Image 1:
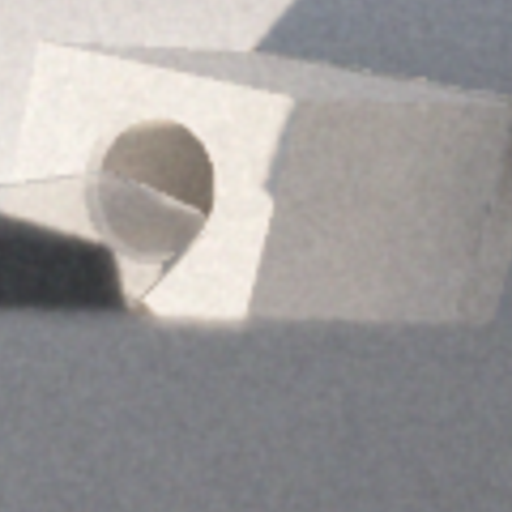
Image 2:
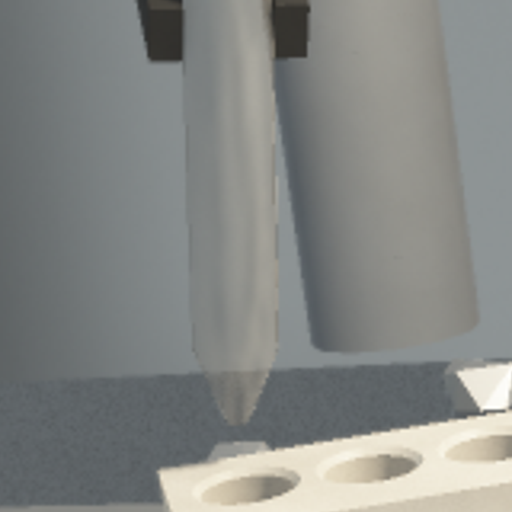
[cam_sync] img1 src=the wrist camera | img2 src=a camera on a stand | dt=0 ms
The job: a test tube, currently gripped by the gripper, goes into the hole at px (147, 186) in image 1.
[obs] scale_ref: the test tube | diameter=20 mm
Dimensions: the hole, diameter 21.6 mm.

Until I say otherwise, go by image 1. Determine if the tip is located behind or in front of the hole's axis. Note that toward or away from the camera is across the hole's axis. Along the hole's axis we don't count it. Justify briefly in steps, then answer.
Image 1: tip at [192, 225], hole at [147, 186]
Image 2: tip at [237, 421], hole at [246, 485]
Let g be the gap along the axis, d the offset away from image 1's camera, and s the offset downward in image 1
s ≈ 6.0 mm
In image 1 it looks -5.9 mm out along the axis: 0.62 g + 0.79 d - 0.02 s = -5.9
In image 2 it looks 14.9 mm out along the axis: 0.94 g - 0.31 d + 0.12 s = 14.9
Solving: g = 10.1 mm, d = -15.2 mm
Answer: in front
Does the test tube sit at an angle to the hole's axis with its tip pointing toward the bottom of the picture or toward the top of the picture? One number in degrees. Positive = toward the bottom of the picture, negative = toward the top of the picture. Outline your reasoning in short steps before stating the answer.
Tip at [192, 225]
10 mm back along its center line: [143, 233]
If it were straight, that would be at [146, 226]
The difference has a component of 6.9 px toward the bottom of the picture
At about 7.04 px/mm, that's 6.9 / 7.04 = 1.0 mm
Its back end leans asin(1.0 / 10) = 6° that way, so its tip points toward the top of the picture
Answer: -6
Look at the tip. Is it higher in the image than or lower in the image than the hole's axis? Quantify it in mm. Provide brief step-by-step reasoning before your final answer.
Tip at [192, 225], hole at [147, 186]
Gap along the axis ≈ 10.0 mm
Pushed straight in, it lands at [237, 223]
Its miss has a component of 39.6 px toward the bottom of the picture
Scale that way ≈ 6.55 px/mm
Offset = 39.6 / 6.55 = 6.0 mm
Answer: lower, 6.0 mm
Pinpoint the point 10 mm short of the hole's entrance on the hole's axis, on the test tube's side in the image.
[104, 187]
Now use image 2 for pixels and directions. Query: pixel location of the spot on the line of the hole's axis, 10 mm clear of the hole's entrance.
[240, 443]
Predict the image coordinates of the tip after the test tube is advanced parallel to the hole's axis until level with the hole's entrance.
[243, 462]
